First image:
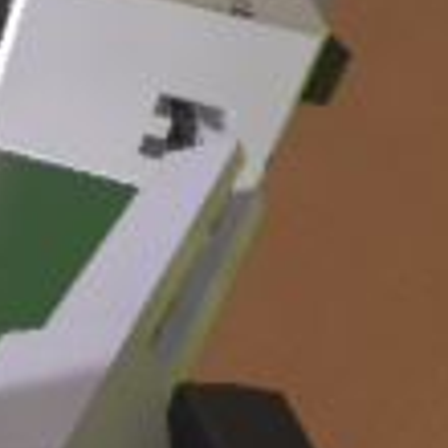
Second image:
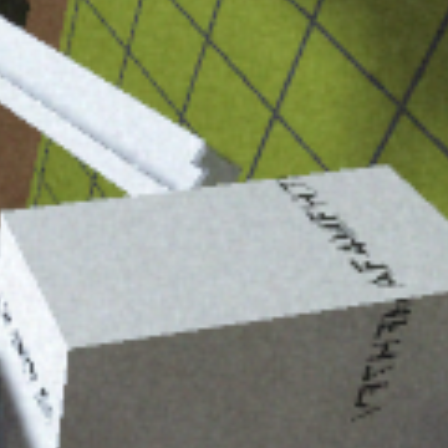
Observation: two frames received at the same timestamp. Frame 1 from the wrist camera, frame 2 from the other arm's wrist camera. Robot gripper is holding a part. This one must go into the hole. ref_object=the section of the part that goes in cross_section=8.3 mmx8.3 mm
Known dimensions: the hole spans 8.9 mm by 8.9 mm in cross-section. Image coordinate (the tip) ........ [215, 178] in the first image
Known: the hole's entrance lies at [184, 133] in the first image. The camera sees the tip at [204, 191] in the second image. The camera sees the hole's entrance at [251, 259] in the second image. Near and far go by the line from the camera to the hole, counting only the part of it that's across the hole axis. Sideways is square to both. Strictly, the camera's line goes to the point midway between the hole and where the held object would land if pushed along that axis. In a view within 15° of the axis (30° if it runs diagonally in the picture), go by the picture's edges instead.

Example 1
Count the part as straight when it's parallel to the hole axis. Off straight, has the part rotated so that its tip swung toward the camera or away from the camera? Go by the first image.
Away from the camera
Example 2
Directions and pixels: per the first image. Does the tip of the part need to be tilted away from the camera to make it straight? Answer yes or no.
no
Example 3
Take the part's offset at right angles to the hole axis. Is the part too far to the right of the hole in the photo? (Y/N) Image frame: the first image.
Y
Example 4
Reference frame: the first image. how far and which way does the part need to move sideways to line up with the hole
2.1 mm left
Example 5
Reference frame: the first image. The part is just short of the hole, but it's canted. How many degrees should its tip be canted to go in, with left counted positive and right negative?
+17°
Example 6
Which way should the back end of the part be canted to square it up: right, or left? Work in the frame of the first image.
It should be canted right.
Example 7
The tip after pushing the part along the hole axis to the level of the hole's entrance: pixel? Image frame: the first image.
[202, 127]
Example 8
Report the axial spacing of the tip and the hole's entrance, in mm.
12.3 mm
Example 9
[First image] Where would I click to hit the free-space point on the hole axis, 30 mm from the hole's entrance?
[217, 273]
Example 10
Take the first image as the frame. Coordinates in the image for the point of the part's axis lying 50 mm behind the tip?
[80, 412]
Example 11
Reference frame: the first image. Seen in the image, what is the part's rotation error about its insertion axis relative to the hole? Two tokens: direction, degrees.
anticlockwise 38
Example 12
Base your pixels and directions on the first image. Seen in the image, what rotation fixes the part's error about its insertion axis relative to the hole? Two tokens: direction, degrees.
clockwise 38
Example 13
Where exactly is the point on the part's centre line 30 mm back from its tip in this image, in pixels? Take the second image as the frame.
[20, 71]
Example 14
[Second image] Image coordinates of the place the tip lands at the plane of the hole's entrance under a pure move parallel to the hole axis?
[265, 269]
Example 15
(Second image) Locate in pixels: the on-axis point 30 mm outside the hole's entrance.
[122, 95]
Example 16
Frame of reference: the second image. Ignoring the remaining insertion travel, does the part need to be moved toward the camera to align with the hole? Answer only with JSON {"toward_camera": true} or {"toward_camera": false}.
{"toward_camera": true}
